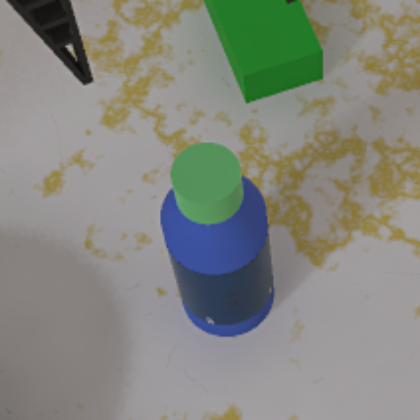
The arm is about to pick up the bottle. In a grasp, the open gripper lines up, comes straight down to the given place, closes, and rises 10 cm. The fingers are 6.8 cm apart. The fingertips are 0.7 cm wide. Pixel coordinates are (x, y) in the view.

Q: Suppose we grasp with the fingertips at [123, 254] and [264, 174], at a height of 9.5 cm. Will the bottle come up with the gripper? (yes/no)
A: yes
